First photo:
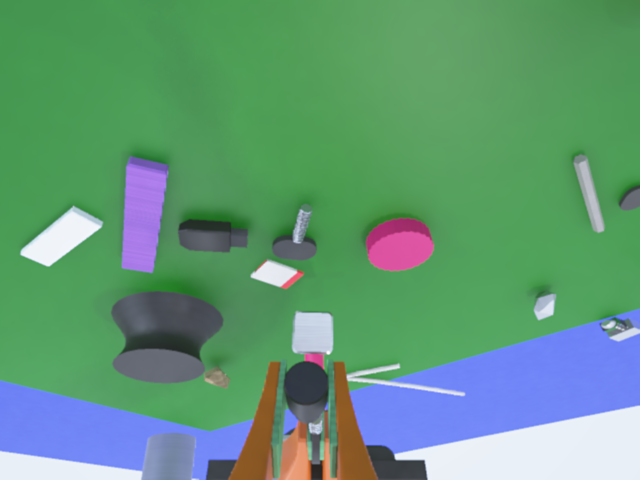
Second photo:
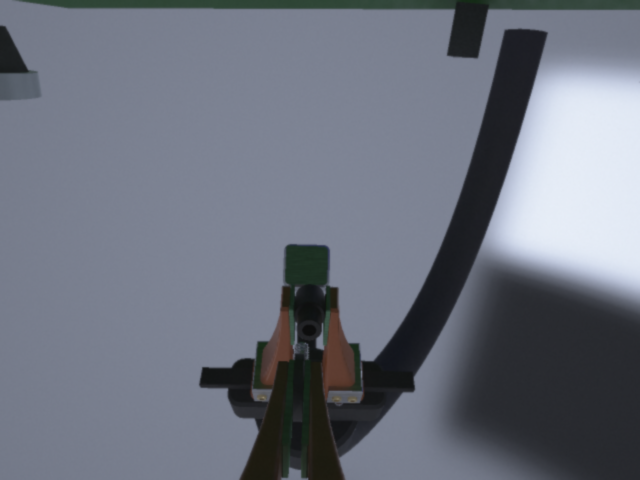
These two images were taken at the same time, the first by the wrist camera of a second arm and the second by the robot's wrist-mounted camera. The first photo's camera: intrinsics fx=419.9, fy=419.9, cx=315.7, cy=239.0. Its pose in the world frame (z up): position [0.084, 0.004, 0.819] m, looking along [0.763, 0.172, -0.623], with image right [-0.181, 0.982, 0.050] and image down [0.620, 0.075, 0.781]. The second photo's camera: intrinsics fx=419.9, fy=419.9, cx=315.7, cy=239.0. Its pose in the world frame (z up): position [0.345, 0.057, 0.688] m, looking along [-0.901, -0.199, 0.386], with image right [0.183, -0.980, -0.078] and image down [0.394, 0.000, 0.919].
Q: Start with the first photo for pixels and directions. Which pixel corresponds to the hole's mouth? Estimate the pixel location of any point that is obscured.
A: [307, 408]
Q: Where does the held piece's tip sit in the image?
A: [315, 417]
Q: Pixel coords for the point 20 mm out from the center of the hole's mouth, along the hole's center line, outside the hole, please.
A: [308, 425]
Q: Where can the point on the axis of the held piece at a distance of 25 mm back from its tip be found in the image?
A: [315, 436]
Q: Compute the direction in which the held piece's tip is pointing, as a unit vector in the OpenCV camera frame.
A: [0.00, -0.62, -0.78]
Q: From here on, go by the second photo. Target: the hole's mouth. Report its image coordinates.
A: [309, 330]
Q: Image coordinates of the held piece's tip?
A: [301, 347]
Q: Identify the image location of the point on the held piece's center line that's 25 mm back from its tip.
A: [298, 402]
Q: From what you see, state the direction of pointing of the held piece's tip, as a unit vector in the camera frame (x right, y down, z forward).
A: [0.00, -0.39, 0.92]
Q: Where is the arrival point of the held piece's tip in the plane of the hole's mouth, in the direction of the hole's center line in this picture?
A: [302, 330]
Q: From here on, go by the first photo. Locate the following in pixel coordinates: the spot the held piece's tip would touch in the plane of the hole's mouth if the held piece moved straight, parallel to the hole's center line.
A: [315, 408]
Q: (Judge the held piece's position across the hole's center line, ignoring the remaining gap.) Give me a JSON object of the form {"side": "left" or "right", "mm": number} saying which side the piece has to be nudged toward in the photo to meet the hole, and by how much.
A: {"side": "left", "mm": 2.5}
